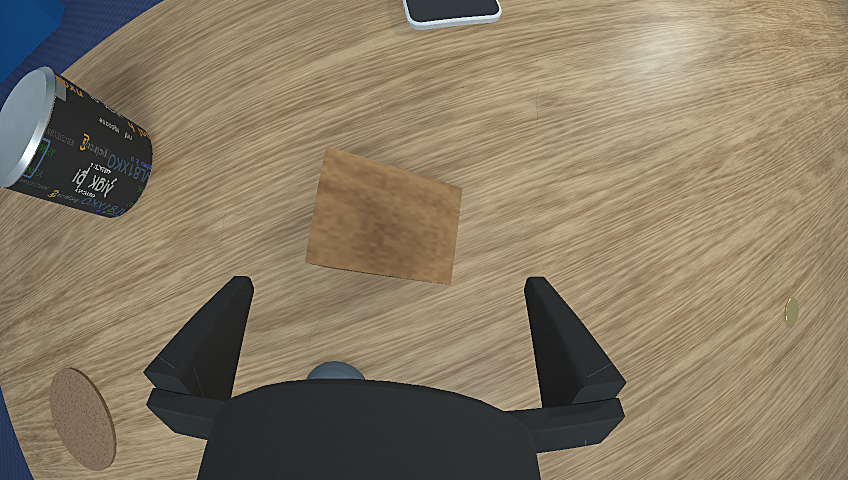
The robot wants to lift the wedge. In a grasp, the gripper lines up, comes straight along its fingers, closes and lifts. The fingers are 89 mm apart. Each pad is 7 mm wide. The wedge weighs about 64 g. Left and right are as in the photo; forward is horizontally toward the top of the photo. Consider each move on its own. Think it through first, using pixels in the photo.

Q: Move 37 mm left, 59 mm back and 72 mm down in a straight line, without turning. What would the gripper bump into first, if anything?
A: Path of the gripper's tip: [384, 285] to [326, 398]
Height above the table: 102 mm to 30 mm
Nothing is in the way.
Answer: Nothing

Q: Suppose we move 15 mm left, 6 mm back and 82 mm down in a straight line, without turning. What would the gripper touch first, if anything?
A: Path of the gripper's tip: [384, 285] to [369, 296]
Height above the table: 102 mm to 20 mm
Nothing is in the way.
Answer: Nothing

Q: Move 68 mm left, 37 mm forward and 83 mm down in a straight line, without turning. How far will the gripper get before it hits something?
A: Path of the gripper's tip: [384, 285] to [279, 217]
Height above the table: 102 mm to 19 mm
After 95 mm, a finger hits the wedge at [374, 229].
Answer: About 95 mm
